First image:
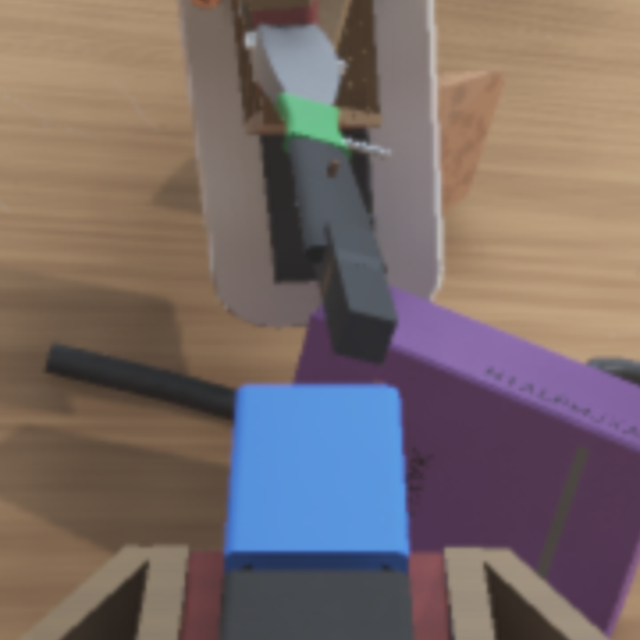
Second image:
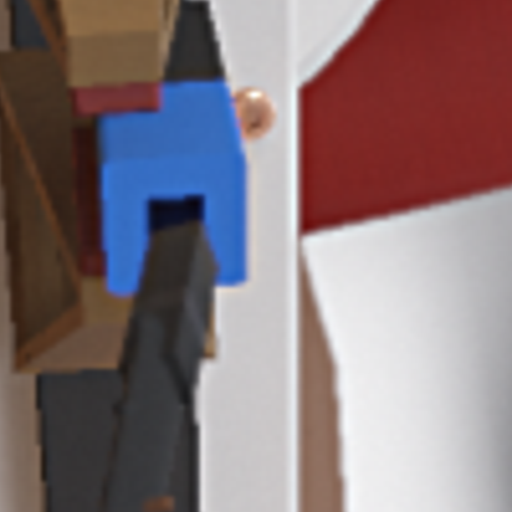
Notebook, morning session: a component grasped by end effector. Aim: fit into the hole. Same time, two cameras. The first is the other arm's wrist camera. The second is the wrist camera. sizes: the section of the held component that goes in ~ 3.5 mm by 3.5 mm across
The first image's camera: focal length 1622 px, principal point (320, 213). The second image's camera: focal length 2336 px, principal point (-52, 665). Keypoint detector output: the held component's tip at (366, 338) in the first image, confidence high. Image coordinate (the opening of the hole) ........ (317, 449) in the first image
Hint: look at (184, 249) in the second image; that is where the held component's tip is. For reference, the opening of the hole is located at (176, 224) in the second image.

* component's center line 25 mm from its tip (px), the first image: (330, 201)
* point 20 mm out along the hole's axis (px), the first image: (318, 267)
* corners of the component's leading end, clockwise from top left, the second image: (148, 233), (201, 217), (220, 265), (167, 280)
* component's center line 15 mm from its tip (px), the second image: (158, 376)
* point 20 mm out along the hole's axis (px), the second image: (197, 354)
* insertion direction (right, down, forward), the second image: [0.02, -0.55, 0.83]
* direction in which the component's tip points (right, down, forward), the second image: [0.18, -0.63, 0.76]
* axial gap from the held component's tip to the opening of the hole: 11.7 mm
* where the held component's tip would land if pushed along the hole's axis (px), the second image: (173, 179)
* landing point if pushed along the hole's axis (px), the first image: (370, 451)

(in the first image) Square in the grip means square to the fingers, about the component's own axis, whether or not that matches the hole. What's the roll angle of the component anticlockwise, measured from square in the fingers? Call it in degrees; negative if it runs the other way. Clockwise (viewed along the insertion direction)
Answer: 23

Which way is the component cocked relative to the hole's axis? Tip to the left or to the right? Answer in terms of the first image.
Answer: right

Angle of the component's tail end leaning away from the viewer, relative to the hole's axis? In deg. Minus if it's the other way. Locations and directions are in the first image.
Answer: 10

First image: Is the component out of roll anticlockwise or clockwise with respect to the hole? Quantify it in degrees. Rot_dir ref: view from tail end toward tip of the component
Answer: 18 degrees anticlockwise

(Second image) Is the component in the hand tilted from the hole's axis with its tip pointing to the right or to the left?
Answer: right

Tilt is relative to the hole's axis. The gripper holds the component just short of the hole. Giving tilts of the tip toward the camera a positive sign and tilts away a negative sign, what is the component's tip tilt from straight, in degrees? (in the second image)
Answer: +4°
